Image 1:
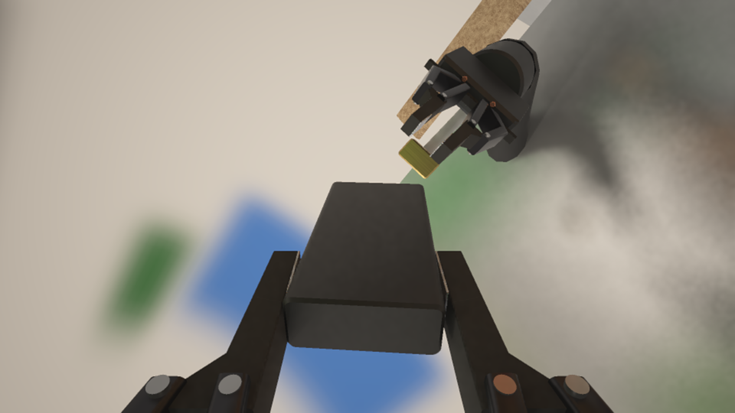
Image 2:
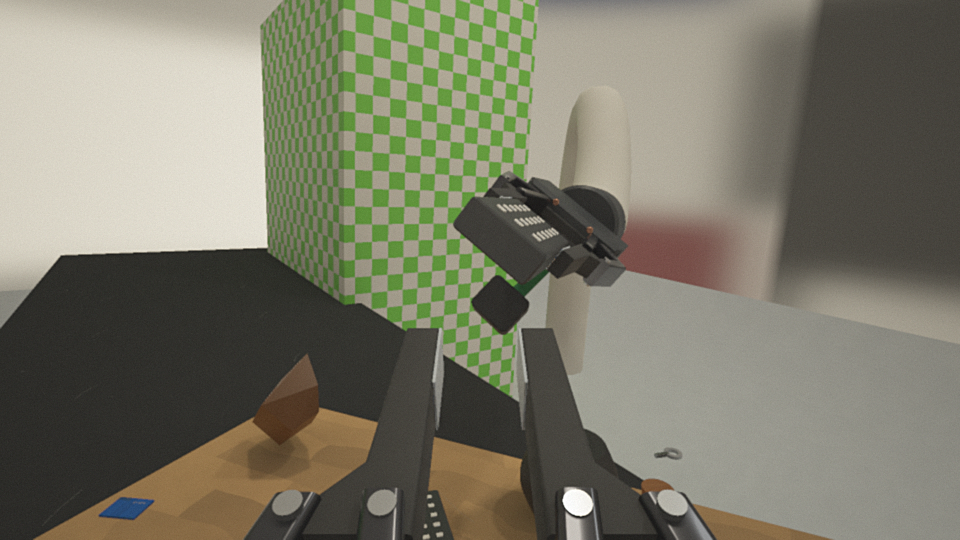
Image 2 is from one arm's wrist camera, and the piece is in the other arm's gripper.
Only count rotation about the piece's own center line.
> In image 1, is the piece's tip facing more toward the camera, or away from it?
Away
